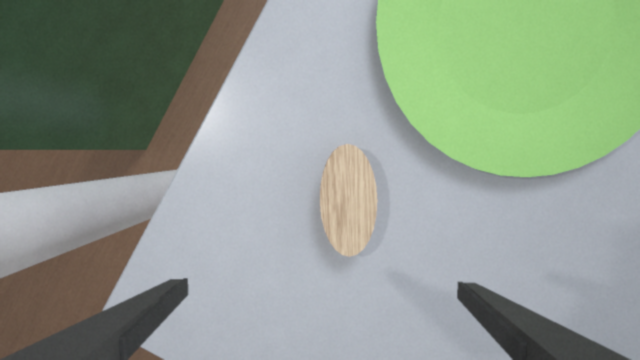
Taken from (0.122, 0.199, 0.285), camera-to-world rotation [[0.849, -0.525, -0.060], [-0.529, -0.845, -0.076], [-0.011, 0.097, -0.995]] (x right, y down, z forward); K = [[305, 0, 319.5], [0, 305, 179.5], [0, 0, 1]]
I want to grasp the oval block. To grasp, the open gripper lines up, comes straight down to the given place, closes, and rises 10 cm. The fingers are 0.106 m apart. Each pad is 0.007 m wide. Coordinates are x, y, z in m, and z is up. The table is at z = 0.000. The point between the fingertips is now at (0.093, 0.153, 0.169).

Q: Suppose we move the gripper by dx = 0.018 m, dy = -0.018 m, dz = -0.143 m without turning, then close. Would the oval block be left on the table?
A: Yes.

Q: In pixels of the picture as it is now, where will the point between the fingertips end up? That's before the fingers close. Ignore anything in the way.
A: (352, 219)

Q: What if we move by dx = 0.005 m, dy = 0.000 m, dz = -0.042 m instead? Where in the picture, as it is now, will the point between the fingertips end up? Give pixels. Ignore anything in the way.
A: (330, 247)

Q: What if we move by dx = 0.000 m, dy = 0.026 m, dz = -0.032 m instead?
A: (294, 216)
